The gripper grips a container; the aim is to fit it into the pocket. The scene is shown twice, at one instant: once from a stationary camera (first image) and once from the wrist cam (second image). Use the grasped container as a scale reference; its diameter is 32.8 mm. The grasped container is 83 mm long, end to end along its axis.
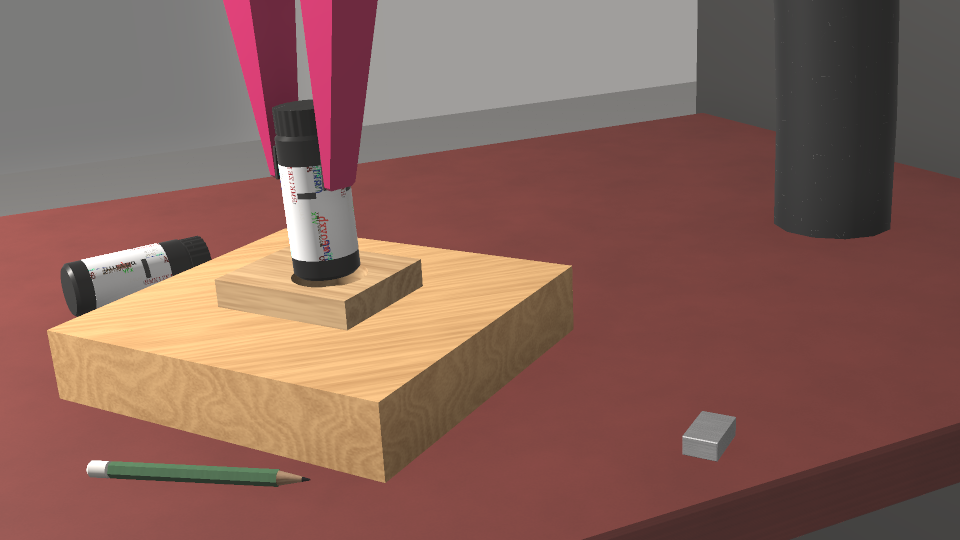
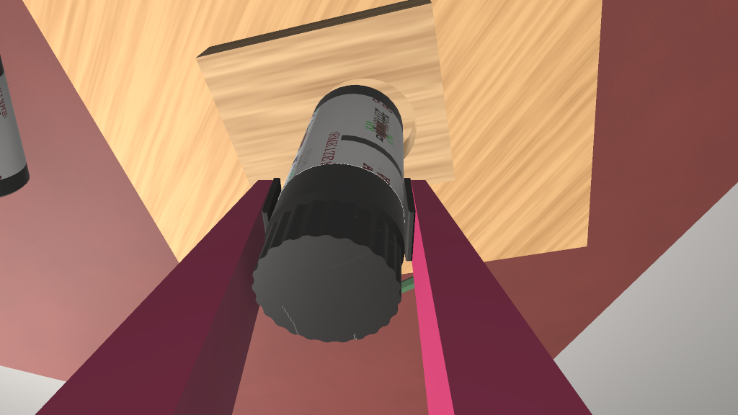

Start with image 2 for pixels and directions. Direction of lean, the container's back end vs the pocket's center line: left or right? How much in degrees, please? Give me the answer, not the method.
Left, 2.0 degrees

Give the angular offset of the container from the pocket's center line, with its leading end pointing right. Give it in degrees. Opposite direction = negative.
2.0

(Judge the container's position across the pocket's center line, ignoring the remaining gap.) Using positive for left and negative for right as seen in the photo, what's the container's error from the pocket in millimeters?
+3 mm

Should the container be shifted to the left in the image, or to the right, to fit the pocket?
It should be shifted to the right.

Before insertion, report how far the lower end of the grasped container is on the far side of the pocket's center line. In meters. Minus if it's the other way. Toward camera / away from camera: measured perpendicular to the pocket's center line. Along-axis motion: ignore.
-0.001

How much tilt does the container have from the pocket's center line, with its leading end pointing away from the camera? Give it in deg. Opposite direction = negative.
-1.0
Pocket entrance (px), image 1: (329, 274)
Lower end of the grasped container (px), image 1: (327, 271)
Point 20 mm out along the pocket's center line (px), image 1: (325, 235)
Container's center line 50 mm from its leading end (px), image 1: (314, 172)
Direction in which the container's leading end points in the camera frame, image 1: [0.08, 0.95, 0.31]
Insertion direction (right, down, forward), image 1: [0.05, 0.94, 0.32]
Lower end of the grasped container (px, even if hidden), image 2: (357, 127)
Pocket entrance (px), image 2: (364, 129)
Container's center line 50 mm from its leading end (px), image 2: (342, 205)
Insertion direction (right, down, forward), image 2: [0.02, -0.56, 0.83]
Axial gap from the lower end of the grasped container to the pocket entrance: 0.001 m
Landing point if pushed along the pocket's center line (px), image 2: (357, 126)
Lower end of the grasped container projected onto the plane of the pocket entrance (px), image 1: (327, 272)

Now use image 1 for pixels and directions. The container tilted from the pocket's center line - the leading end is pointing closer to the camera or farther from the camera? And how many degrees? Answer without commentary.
Closer, 1.1 degrees
